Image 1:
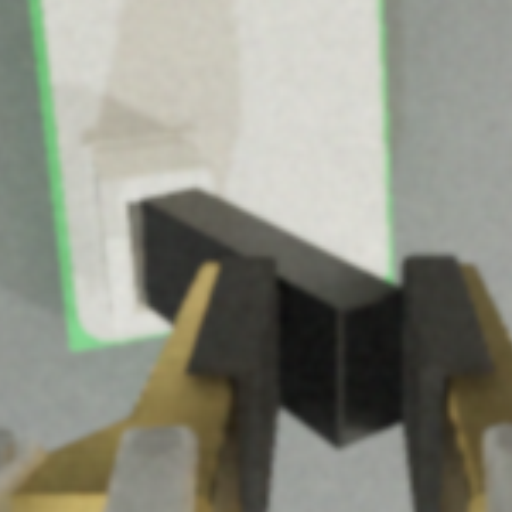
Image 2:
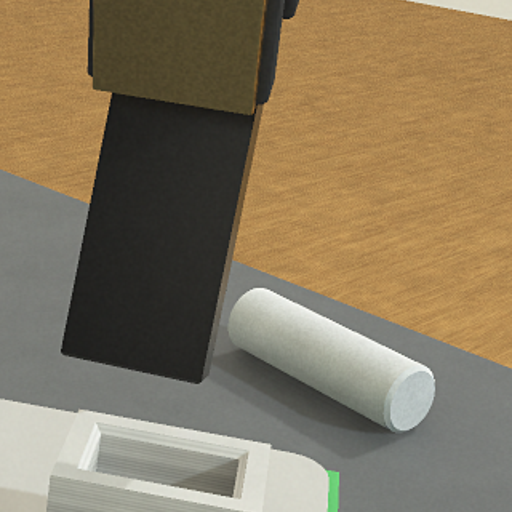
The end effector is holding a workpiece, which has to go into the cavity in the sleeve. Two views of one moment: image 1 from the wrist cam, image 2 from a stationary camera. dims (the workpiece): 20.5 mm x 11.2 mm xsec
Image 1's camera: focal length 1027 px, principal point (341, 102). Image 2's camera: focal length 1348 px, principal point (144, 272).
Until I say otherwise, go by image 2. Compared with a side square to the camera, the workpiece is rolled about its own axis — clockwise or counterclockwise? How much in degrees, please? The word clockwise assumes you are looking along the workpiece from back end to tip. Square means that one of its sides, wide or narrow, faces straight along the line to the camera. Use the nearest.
Clockwise, 8°
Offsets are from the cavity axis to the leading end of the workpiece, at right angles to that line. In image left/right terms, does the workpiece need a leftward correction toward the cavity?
No
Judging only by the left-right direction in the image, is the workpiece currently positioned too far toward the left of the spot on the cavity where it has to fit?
Yes
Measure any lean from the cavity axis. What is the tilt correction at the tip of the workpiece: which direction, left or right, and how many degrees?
Right, 3°
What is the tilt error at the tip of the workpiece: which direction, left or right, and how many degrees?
Left, 3°
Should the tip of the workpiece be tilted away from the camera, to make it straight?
Yes
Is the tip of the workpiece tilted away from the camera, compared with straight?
No
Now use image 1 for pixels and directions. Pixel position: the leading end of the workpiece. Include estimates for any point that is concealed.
(170, 245)
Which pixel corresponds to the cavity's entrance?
(163, 251)
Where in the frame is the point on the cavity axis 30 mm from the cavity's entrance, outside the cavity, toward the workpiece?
(187, 312)
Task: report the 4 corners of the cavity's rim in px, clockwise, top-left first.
(125, 202), (190, 193), (199, 298), (136, 308)
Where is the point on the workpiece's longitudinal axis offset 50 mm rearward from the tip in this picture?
(336, 347)
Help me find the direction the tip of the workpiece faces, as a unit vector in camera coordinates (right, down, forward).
[-0.60, -0.18, 0.78]
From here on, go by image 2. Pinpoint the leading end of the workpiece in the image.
(135, 366)
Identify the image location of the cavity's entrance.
(165, 459)
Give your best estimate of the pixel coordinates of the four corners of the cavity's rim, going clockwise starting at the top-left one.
(101, 427), (240, 452), (233, 493), (86, 465)
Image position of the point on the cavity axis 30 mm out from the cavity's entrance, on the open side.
(193, 273)
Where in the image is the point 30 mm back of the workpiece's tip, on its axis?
(176, 163)
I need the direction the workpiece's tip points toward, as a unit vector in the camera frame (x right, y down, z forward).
[-0.20, 0.98, 0.04]
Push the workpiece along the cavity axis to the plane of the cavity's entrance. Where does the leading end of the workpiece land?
(124, 451)
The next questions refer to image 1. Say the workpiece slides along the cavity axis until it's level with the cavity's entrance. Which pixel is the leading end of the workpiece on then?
(159, 220)
